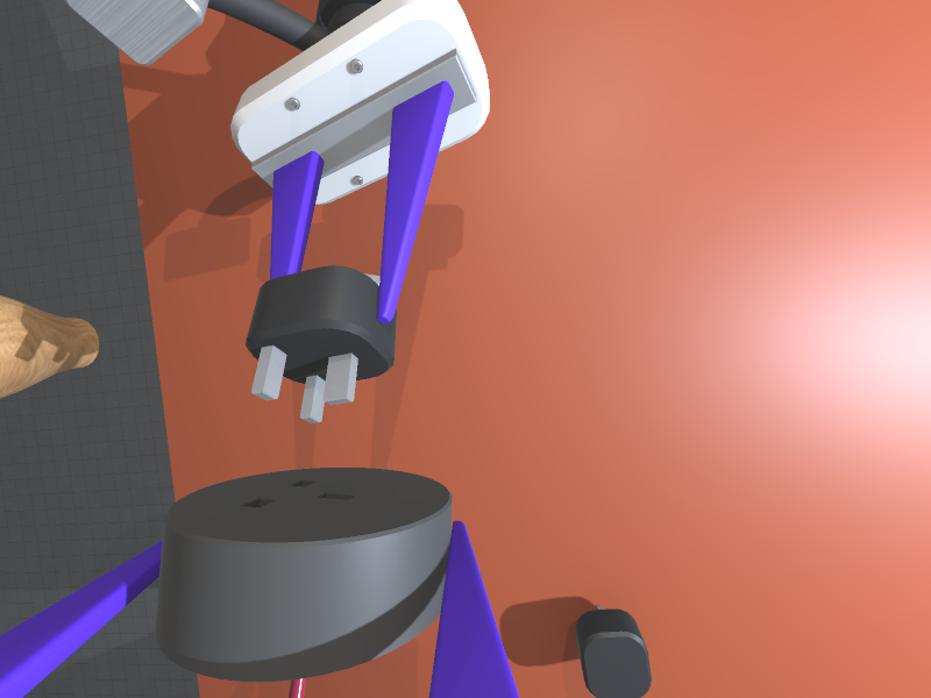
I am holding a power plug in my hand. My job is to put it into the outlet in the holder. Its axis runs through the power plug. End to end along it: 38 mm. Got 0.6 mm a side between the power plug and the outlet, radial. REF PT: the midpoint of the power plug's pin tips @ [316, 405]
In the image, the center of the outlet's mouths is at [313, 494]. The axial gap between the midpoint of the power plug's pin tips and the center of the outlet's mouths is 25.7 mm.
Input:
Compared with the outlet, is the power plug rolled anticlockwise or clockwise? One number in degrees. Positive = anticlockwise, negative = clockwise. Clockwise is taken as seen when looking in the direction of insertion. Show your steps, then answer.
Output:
Across its leading end, its midline runs from [283, 410] to [350, 400]
Matched to the outlet, that would run from [280, 408] to [352, 401]
So it's rolled about 7° clockwise
So: -7
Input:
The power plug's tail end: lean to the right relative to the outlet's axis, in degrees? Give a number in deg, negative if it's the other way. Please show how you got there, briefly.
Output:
Leading end at [316, 405]
30 mm back along its center line: [328, 322]
If it were straight, that would be at [322, 307]
The difference has a component of 7.9 px to the right
At about 3.27 px/mm, that's 7.9 / 3.27 = 2.4 mm
Its tail end leans asin(2.4 / 30) = 5° that way, so its leading end points to the left
So: 5
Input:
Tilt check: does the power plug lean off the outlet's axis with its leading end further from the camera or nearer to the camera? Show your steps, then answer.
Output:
If it were straight, the power plug would be seen about 87° from end-on
It's seen about 111° from end-on
Its tail end leans 111 - 87 = 24° further from the camera, so its leading end points nearer to the camera
So: Nearer
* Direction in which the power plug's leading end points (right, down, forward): [0.04, 0.87, -0.49]
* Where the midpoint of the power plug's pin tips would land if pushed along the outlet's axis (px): [311, 492]
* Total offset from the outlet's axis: 2.0 mm
